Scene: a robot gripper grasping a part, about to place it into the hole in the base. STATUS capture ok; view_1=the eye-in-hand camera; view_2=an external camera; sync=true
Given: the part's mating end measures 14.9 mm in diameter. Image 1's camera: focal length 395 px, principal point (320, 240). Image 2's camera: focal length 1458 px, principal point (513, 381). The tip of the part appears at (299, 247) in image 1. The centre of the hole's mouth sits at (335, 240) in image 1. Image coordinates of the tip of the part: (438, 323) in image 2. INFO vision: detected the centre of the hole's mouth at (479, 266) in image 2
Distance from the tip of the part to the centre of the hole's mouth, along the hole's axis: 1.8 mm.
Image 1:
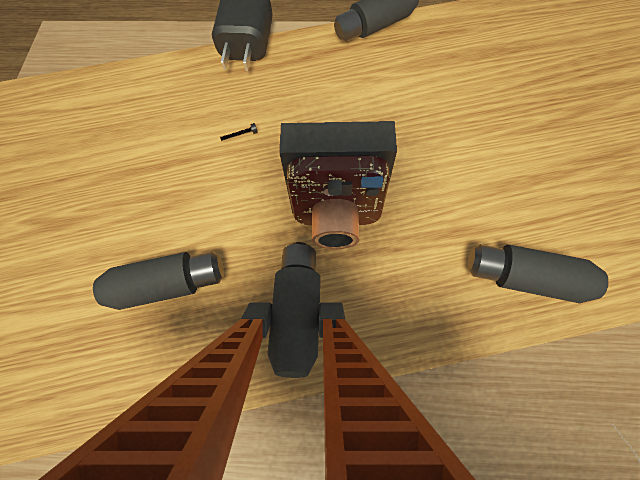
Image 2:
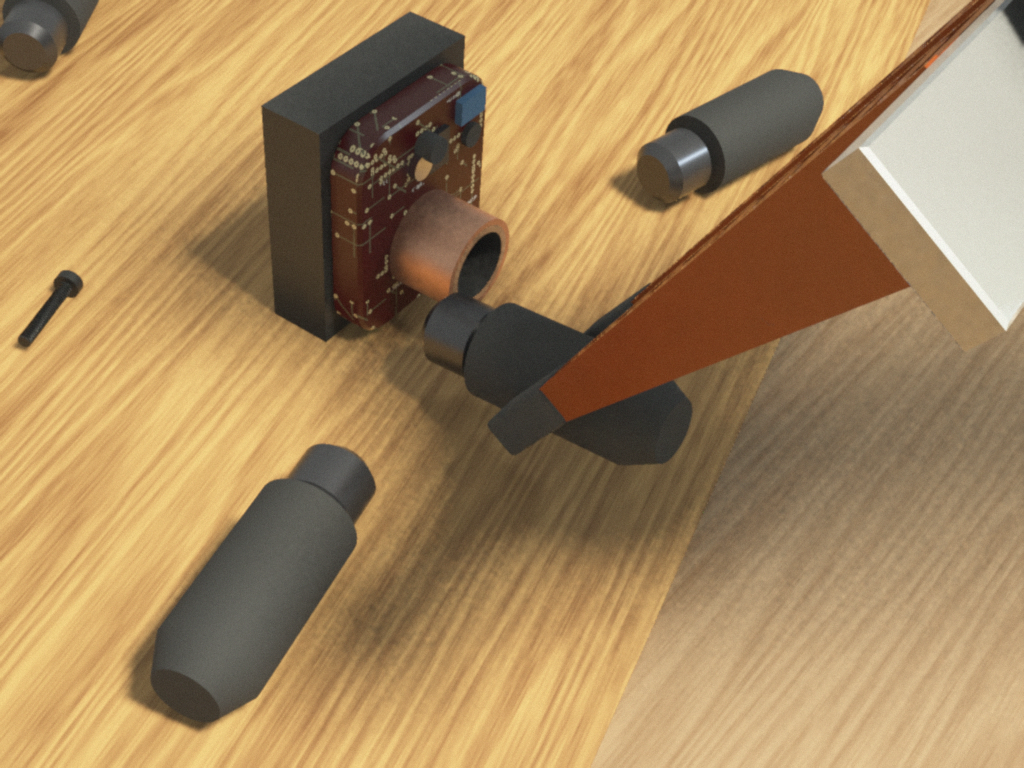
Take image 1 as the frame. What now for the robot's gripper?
Tilt the part's back end 6.3 deg farther from the camera, pivoting on its tip. Move the part 15.7 mm right and 4.2 mm closer to the camera. Then guide it straight in.
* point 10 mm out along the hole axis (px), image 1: (335, 262)
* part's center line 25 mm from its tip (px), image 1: (296, 301)
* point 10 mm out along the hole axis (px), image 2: (520, 286)
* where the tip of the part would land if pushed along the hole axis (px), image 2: (431, 319)
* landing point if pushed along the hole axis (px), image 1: (299, 243)
